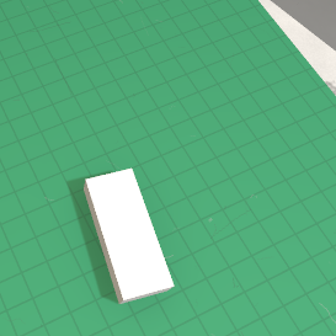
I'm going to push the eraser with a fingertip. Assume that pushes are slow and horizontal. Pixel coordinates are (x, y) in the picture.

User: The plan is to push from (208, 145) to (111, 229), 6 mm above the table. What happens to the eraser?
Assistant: It slides, and turns counterclockwise by about 40° (seen from above).
